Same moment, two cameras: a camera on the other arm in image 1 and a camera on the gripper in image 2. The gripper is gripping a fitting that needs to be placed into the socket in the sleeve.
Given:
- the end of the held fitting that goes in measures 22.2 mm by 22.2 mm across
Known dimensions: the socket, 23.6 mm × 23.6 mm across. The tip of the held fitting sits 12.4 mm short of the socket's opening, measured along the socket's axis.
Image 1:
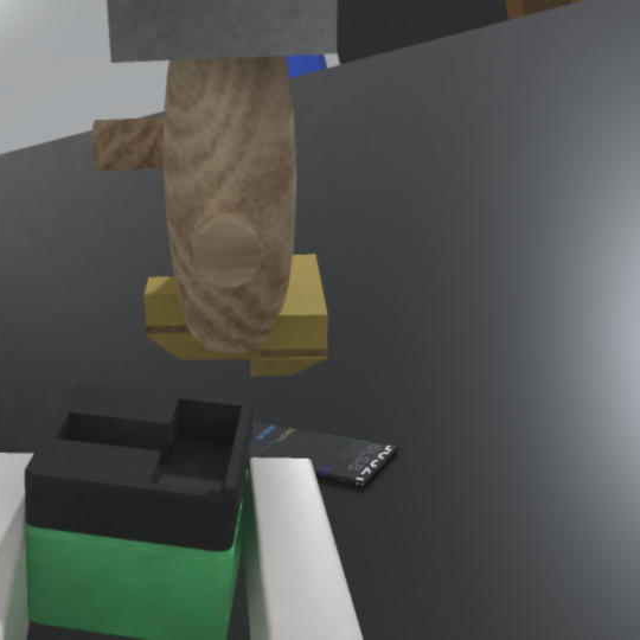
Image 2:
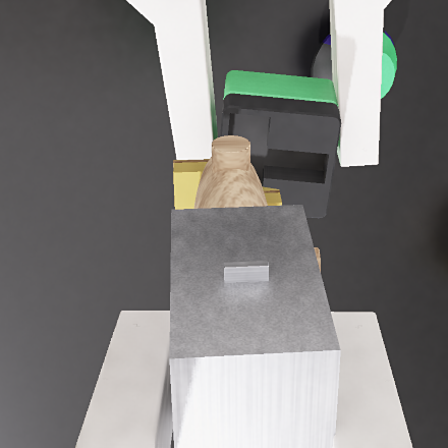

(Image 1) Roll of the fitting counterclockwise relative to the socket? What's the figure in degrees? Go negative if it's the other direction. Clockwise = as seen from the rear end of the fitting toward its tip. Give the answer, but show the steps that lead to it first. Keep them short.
Across its tip, its midline runs from [180, 353] to [289, 351]
Matched to the socket, that would run from [181, 351] to [289, 354]
So it's rolled about 5° counterclockwise
Answer: 5
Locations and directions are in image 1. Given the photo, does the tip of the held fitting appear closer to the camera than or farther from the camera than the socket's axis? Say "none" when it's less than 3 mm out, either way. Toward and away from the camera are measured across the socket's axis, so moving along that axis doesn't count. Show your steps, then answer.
Image 1: tip at [234, 352], socket at [146, 435]
Image 2: tip at [226, 195], socket at [276, 164]
Let g be the gap along the axis, d the offset away from image 1's camera, and s the offset to the right in image 1
s ≈ 11.1 mm
In image 1 it looks 11.1 mm out along the axis: 0.87 g + 0.49 d - 0.02 s = 11.1
In image 2 it looks 6.5 mm out along the axis: 0.45 g + 0.89 d - 0.01 s = 6.5
Solving: g = 12.3 mm, d = 1.2 mm
Answer: none
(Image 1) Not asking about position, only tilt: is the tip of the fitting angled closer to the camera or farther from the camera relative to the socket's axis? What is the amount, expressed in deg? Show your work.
If it were straight, the fitting would be seen about 66° from end-on
It's seen about 66° from end-on
Its rear end leans 66 - 66 = 0°
Answer: 0 deg
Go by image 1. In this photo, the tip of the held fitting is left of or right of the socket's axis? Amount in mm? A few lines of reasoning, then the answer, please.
Tip at [234, 352], socket at [146, 435]
Gap along the axis ≈ 12.4 mm
Pushed straight in, it lands at [228, 435]
Its miss has a component of 81.9 px right
Scale that way ≈ 7.38 px/mm
Offset = 81.9 / 7.38 = 11.1 mm
Answer: right, 11.1 mm
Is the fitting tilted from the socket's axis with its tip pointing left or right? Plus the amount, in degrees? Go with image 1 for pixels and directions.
right, 5 deg
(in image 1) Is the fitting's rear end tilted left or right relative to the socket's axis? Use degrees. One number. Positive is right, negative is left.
-5
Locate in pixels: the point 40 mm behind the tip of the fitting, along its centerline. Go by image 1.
[226, 37]
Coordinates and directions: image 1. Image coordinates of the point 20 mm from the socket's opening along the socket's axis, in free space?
[151, 297]
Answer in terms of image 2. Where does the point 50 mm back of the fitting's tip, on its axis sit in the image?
[241, 340]
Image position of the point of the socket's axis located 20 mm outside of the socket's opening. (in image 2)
[277, 207]
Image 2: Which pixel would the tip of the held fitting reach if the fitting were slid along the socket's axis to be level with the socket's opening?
[228, 169]
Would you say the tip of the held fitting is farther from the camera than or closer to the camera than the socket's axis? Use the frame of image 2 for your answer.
farther
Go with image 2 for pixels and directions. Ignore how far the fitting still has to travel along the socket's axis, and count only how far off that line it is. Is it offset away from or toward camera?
Away
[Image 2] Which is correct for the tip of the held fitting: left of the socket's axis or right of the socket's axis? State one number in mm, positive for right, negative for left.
-11.0
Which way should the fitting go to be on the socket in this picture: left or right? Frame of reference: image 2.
right
